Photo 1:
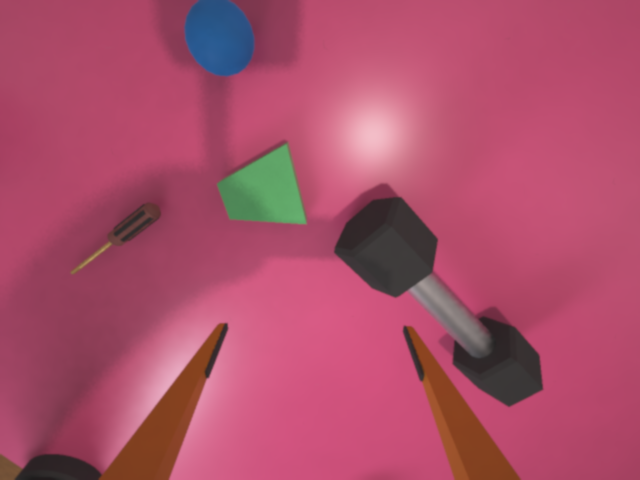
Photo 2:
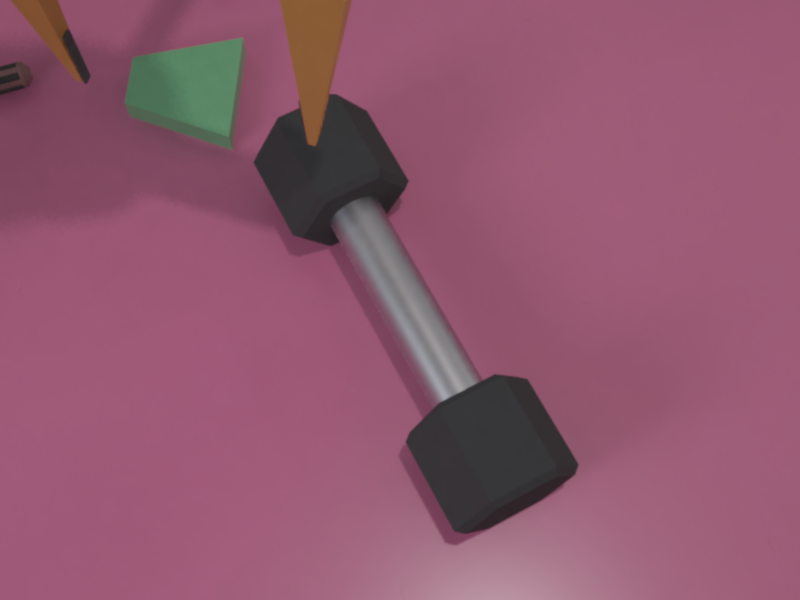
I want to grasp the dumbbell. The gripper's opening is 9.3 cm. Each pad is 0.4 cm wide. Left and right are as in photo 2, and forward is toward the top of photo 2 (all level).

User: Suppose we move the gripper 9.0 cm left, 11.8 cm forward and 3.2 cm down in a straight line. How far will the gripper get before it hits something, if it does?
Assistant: All the way
